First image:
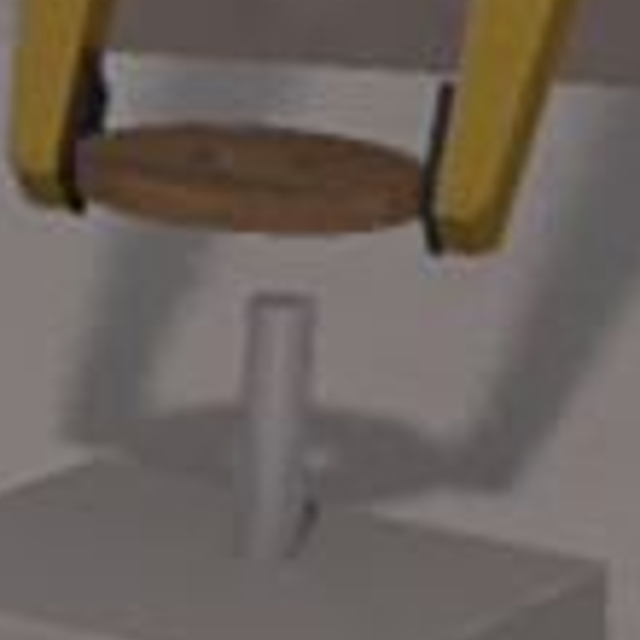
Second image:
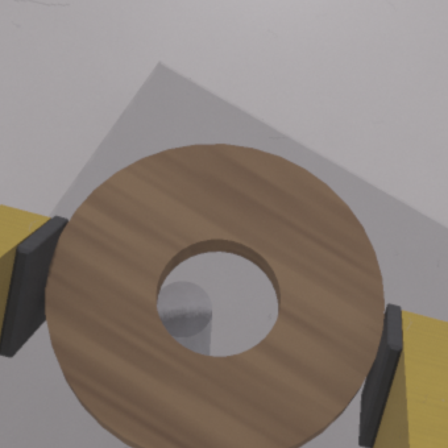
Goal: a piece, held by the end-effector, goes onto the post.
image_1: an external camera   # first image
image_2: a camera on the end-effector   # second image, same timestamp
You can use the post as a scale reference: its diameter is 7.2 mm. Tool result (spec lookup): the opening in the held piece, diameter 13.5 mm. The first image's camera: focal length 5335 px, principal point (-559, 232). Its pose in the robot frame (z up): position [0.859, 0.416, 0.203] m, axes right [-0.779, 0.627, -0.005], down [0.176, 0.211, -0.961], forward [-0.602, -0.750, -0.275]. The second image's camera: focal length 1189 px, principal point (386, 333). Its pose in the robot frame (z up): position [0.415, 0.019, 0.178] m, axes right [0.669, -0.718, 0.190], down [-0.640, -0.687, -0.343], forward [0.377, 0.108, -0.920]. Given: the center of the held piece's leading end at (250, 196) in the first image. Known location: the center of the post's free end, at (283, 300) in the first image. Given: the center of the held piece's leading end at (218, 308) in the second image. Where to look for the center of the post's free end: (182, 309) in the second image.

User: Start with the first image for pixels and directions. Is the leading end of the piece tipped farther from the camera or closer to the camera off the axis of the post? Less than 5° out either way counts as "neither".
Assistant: neither
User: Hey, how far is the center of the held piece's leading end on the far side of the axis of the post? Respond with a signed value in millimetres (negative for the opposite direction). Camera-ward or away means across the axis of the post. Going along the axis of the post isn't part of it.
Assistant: 2.8
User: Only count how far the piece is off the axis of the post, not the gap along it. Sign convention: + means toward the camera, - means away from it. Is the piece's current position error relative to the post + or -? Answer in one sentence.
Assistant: The error is -.
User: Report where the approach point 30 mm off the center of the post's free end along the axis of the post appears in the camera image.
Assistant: (304, 18)
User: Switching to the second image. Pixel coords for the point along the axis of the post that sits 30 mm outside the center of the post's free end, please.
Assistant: (180, 216)
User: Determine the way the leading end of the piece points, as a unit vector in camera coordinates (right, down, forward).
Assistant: [-0.16, 0.29, 0.95]
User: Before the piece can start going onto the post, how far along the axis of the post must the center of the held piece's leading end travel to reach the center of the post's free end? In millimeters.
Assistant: 10.3 mm
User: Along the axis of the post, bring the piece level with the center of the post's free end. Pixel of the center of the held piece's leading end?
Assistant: (216, 333)
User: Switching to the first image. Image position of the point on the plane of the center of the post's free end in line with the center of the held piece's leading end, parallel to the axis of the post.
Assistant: (242, 291)
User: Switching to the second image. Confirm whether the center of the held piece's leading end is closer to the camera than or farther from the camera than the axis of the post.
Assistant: Closer
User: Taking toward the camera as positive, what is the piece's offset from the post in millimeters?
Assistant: 3.0 mm
